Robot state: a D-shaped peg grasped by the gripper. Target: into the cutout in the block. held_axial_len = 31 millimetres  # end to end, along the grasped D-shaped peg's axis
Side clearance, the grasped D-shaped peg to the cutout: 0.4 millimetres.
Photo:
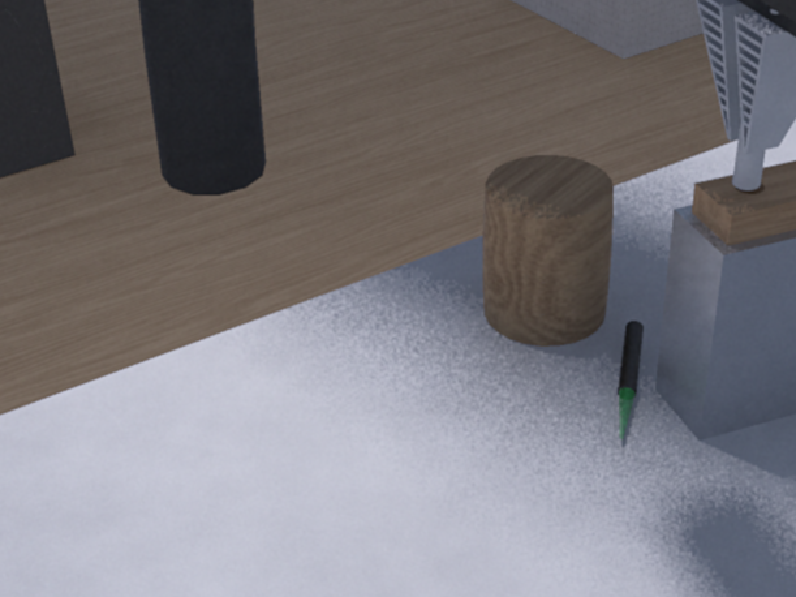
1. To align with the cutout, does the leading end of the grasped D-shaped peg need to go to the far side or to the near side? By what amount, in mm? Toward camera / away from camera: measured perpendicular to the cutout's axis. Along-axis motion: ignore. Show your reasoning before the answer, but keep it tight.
Lower end at (746, 184), cutout at (749, 186)
Gap along the axis ≈ 3.6 mm
Pushed straight in, it lands at (744, 191)
Its miss has a component of 5.3 px to the near side
Scale that way ≈ 1.2 px/mm
Offset = 5.3 / 1.2 = 4.4 mm
Final answer: Far side, 4.4 mm
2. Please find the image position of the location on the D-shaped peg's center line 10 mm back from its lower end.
(749, 163)
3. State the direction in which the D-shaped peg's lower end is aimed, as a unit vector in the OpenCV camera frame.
[0.06, 0.80, 0.60]
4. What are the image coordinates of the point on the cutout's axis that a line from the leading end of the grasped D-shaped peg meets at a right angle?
(750, 179)
